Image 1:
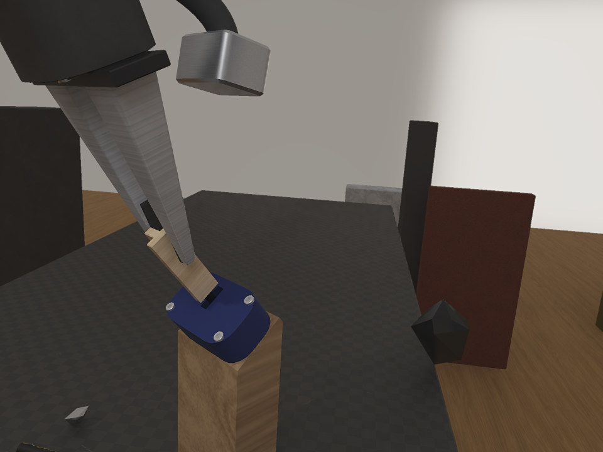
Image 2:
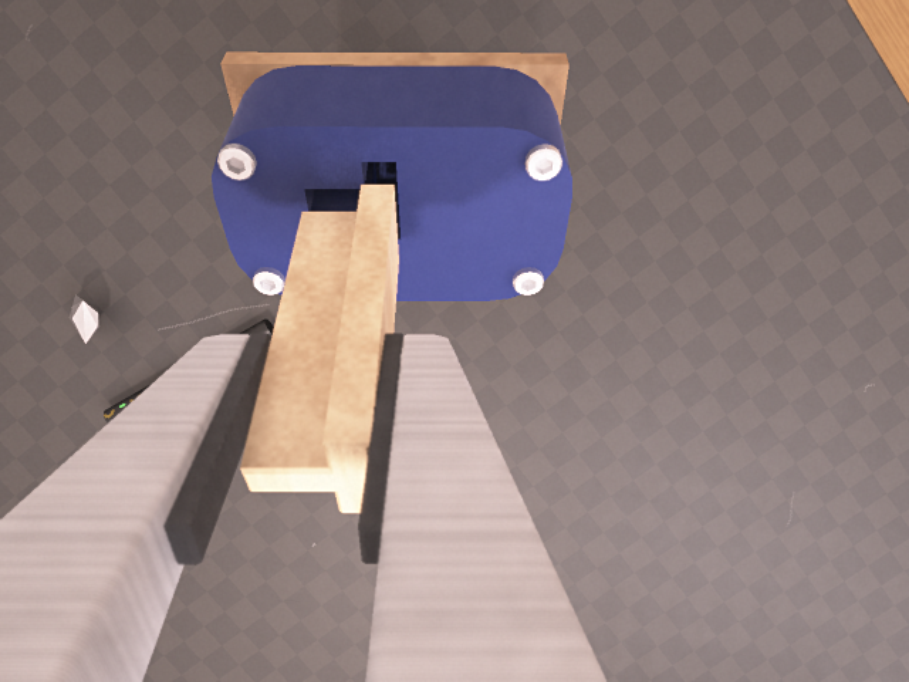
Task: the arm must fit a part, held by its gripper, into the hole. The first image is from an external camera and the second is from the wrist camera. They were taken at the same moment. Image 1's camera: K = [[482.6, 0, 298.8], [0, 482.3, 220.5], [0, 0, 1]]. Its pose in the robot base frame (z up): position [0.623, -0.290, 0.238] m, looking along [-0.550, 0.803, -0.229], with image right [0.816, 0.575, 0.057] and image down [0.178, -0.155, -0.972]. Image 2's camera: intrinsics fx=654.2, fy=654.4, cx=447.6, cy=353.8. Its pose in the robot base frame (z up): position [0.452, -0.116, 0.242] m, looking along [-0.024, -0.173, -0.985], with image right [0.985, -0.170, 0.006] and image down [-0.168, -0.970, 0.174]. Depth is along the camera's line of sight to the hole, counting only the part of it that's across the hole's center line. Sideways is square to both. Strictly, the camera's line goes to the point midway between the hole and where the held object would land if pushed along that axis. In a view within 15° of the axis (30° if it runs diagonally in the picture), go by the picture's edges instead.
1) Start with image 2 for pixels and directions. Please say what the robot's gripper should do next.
It's lined up and straight, so push it straight in.

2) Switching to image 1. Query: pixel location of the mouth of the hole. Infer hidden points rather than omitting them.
[207, 294]

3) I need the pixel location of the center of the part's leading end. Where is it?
[202, 289]

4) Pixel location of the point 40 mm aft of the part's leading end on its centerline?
[161, 242]

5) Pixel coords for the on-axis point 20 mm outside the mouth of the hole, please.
[188, 272]

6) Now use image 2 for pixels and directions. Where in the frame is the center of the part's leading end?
[351, 222]

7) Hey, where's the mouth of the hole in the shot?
[352, 202]

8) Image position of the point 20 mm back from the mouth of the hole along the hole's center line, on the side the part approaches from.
[339, 285]

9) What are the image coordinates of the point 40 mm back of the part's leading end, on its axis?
[317, 432]

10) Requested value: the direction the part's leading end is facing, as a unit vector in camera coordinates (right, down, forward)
[0.00, -0.75, 0.67]

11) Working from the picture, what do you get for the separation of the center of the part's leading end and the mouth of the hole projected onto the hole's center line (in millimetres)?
5.1 mm

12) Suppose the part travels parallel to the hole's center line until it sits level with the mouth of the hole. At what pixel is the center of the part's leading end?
[354, 202]

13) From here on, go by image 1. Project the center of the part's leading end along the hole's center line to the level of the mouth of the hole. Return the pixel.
[207, 295]

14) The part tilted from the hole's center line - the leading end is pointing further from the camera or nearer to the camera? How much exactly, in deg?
0°

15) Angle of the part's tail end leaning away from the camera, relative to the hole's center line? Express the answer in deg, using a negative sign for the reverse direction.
0
